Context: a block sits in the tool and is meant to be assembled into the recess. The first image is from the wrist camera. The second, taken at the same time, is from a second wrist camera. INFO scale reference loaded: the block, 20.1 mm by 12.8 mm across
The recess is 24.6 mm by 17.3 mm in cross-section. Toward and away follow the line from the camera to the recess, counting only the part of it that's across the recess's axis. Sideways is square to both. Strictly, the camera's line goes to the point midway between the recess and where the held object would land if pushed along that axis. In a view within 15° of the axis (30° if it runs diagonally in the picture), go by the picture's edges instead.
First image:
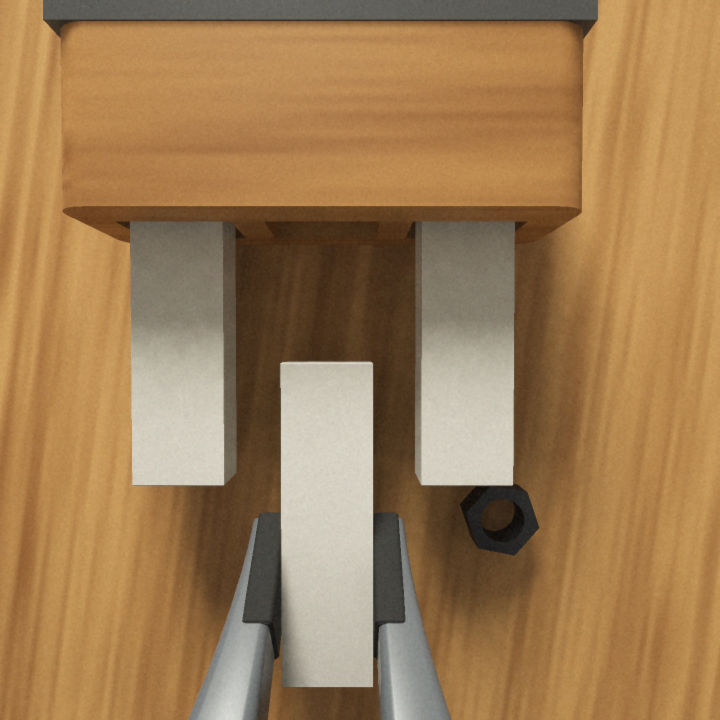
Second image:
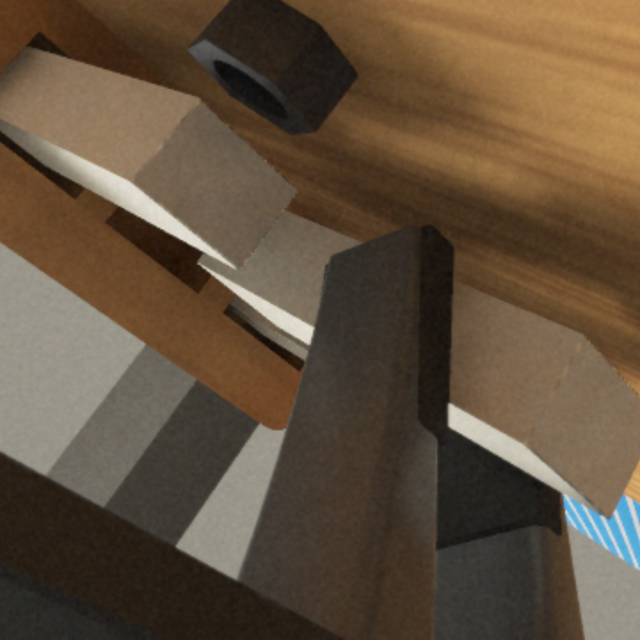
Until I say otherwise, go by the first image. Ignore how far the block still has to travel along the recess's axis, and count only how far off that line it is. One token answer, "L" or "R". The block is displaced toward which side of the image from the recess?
R
